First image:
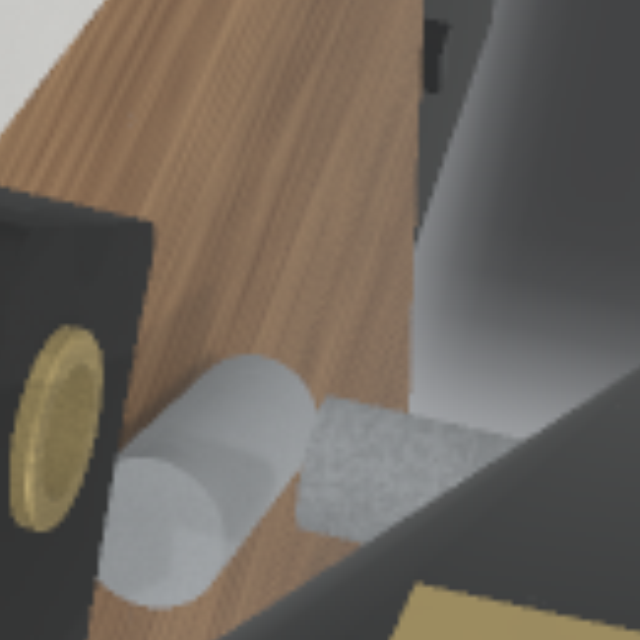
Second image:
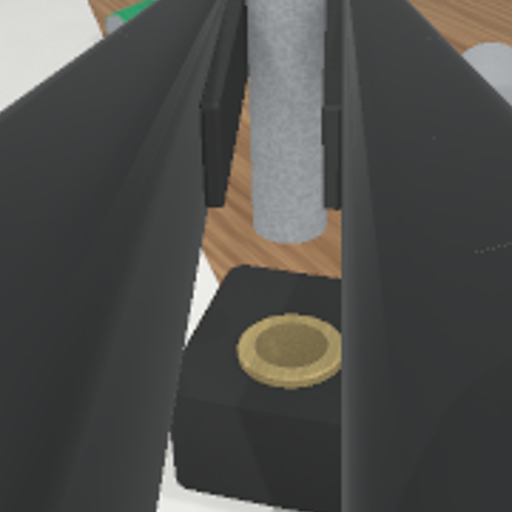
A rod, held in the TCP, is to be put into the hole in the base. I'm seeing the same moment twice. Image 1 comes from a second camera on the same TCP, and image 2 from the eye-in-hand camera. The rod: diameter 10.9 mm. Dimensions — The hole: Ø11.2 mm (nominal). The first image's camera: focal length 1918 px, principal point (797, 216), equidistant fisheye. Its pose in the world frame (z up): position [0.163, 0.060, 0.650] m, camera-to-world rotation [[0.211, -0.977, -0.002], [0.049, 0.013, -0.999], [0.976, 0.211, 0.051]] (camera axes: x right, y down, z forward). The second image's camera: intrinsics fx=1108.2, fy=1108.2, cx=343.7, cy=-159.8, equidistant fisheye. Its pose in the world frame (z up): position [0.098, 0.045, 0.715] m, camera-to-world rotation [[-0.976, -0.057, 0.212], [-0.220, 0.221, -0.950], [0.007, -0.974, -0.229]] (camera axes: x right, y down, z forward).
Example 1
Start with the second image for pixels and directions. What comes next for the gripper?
Shift the rod 5 mm nearer to the camera. Then push it straight in.
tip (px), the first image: (314, 462)
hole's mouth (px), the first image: (68, 432)
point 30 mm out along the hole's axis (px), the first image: (433, 519)
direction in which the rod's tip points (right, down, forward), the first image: [-0.98, -0.21, -0.05]
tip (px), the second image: (289, 223)
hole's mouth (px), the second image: (291, 344)
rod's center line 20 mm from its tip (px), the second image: (288, 105)
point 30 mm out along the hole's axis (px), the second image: (288, 180)
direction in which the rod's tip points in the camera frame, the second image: [-0.01, 0.97, 0.23]
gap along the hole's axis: 19 mm
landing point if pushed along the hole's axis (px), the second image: (291, 323)
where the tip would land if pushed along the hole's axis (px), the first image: (91, 408)

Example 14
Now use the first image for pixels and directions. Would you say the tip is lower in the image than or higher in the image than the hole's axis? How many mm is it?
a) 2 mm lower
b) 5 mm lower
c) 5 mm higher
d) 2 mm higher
d

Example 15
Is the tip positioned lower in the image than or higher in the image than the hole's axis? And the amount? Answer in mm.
2 mm higher
